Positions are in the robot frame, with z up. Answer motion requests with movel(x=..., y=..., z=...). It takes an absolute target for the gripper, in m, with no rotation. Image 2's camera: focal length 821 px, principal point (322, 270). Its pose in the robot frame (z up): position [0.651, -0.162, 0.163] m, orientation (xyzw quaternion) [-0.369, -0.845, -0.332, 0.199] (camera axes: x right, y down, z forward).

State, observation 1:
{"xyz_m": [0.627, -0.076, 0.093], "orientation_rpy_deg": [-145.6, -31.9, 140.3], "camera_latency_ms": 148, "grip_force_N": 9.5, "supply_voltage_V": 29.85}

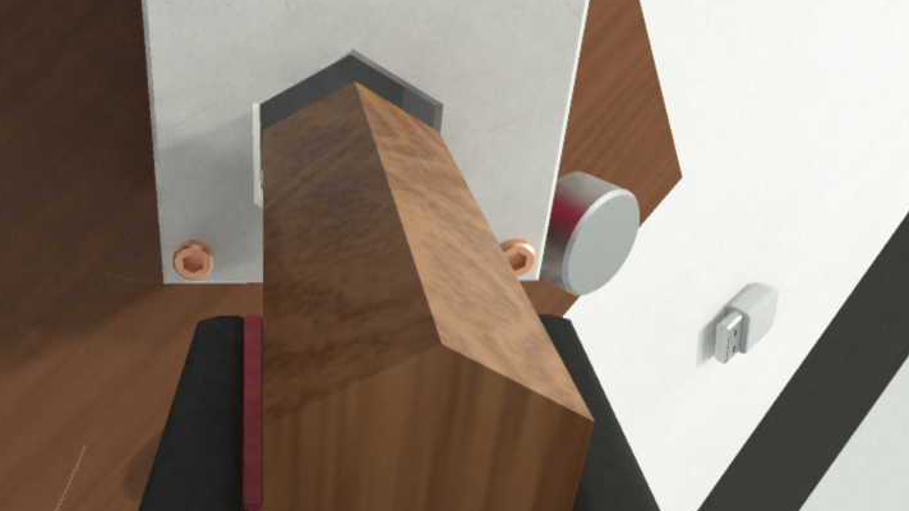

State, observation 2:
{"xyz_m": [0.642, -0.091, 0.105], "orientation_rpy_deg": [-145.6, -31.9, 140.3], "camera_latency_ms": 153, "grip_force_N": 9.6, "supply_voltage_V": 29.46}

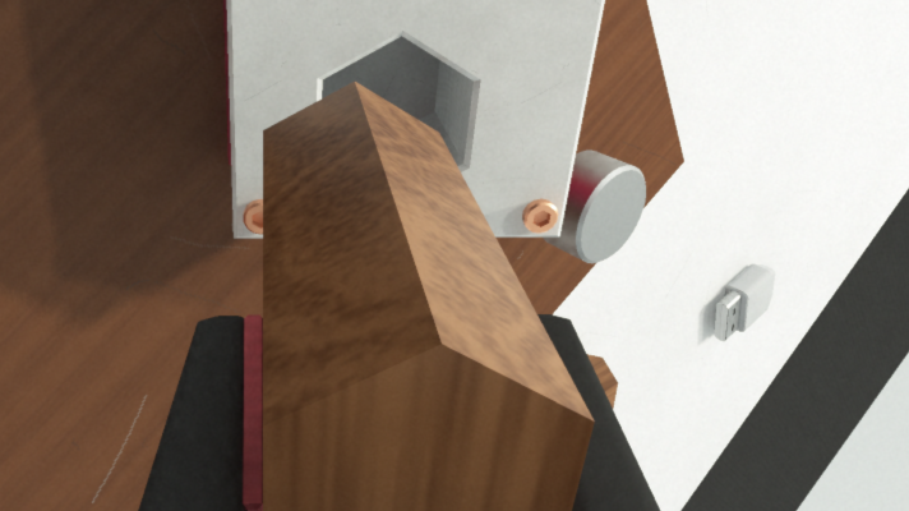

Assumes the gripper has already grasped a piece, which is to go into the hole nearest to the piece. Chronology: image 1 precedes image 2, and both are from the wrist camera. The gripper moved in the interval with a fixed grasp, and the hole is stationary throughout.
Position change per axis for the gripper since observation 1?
[0.015, -0.015, 0.012]
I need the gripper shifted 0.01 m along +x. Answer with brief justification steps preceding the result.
Now at [0.642, -0.091, 0.105]
Move by [0.010, 0.000, 0.000]
x: 0.642 + 0.010 = 0.652
y: -0.091 + 0.000 = -0.091
z: 0.105 + 0.000 = 0.105
Answer: movel(x=0.652, y=-0.091, z=0.105)
